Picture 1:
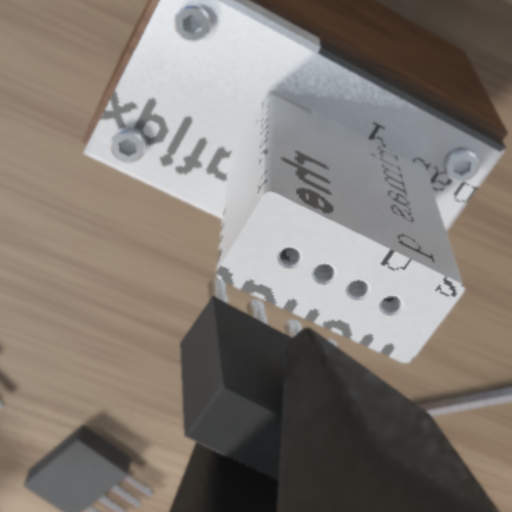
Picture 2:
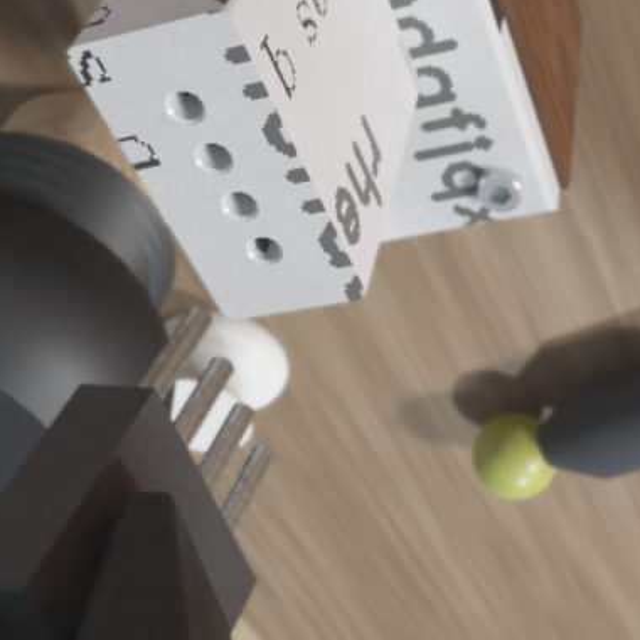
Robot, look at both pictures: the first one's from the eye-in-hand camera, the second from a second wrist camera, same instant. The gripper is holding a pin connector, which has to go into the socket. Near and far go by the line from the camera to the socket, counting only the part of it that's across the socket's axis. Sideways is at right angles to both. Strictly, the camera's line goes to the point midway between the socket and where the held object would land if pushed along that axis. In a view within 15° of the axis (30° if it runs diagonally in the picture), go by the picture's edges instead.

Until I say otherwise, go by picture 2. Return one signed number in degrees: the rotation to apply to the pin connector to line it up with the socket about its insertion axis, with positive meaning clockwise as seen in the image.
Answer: -5
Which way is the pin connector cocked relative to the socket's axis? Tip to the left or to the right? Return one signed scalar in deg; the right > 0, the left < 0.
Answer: 9
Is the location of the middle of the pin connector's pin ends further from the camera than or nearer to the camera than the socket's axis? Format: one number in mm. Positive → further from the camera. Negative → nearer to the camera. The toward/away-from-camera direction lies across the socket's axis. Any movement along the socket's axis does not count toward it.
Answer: 7
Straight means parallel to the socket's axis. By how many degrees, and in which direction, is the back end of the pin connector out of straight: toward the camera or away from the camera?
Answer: 4°, away from the camera
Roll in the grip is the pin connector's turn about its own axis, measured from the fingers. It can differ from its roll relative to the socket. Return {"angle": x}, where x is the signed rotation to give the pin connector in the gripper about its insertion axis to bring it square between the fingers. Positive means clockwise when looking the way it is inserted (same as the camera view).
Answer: {"angle": 7}
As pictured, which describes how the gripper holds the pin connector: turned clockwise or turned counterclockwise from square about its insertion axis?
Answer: It's held turned counterclockwise from square.
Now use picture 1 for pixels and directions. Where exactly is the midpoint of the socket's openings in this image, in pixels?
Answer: (341, 281)
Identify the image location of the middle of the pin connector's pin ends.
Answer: (273, 317)
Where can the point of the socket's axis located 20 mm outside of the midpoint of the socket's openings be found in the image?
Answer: (351, 379)
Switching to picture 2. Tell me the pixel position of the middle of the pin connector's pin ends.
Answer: (233, 388)
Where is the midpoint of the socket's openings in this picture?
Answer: (227, 182)
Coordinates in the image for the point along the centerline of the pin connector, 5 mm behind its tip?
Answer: (206, 434)
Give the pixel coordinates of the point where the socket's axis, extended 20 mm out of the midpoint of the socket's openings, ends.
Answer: (152, 351)
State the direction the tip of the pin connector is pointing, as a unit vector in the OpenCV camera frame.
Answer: [0.27, -0.66, 0.71]
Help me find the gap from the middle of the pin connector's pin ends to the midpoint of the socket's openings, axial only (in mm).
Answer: 15 mm
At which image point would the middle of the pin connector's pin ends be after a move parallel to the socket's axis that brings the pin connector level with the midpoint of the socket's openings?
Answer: (276, 268)
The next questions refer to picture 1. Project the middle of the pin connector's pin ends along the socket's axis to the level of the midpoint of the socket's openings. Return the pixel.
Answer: (274, 251)
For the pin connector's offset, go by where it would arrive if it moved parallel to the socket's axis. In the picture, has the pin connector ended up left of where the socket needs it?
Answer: Yes
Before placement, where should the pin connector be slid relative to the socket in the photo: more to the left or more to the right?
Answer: It should be slid more to the right.
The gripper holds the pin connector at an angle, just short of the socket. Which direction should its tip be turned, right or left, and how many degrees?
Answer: Right, 7 degrees
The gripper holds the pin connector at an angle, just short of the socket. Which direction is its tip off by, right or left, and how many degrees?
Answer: Left, 7 degrees
